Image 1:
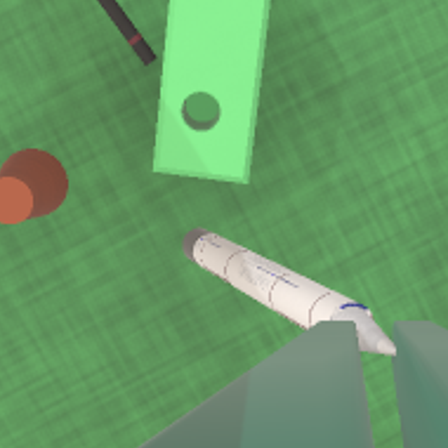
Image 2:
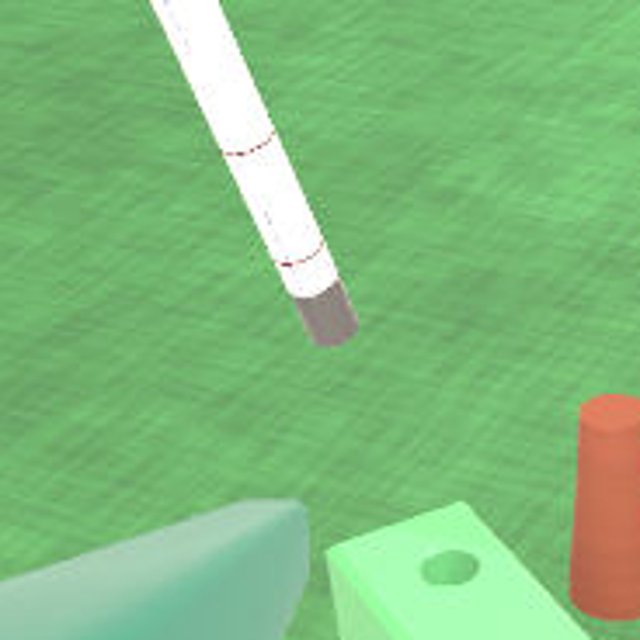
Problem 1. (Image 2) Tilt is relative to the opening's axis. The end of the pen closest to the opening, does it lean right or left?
It leans right.
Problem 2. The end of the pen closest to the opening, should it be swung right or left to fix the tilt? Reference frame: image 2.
It should be swung left.
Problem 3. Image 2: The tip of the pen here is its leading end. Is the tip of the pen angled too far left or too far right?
Too far right
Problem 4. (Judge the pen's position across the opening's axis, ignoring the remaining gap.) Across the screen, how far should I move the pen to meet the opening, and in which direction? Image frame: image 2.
13.5 mm to the right
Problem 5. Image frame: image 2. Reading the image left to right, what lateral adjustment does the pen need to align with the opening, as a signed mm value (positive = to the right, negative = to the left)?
+13.5 mm
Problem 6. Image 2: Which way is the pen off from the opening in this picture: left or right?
left
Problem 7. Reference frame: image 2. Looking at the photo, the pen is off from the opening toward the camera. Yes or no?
No
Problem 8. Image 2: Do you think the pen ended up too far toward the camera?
No
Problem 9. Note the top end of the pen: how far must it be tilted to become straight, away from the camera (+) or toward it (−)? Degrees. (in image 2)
8°
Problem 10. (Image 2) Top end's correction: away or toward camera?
away
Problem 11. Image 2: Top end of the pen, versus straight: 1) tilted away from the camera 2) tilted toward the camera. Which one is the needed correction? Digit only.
1
